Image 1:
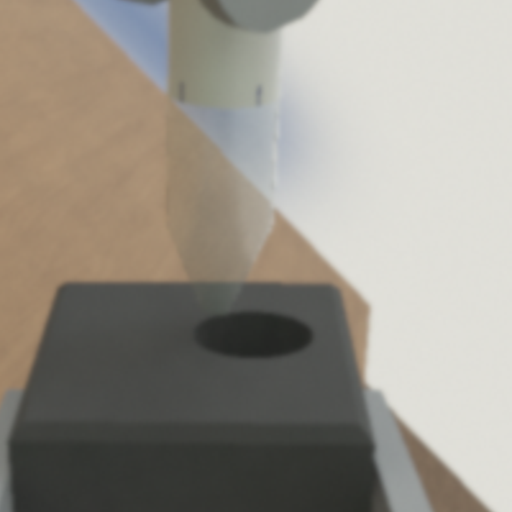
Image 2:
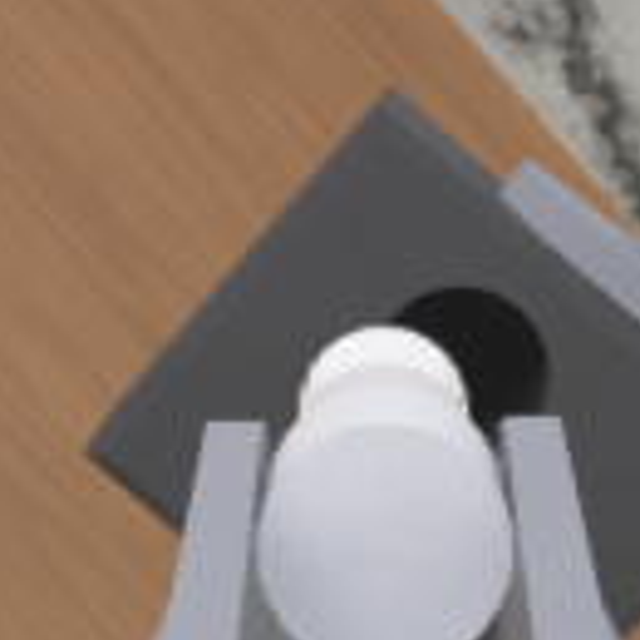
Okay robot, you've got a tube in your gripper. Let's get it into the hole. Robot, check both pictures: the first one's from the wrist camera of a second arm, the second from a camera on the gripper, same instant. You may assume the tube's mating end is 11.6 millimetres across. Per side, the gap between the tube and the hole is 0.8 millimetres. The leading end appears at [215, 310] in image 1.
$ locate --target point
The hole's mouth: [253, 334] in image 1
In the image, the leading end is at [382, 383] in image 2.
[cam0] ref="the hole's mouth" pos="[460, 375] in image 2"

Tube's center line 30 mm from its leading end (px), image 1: [225, 37]
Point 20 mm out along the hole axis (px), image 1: [256, 153]
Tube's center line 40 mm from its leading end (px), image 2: [384, 509]
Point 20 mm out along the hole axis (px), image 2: [460, 431]
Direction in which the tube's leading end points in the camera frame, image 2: [0.00, -0.16, 0.99]
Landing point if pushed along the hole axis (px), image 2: [383, 381]
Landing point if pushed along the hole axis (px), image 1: [215, 319]

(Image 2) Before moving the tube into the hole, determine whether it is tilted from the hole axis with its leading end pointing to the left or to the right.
Left

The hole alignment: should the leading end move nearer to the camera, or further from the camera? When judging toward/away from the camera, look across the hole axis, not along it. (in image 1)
Nearer

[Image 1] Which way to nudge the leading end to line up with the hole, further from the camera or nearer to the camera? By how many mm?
Nearer, 3.9 mm
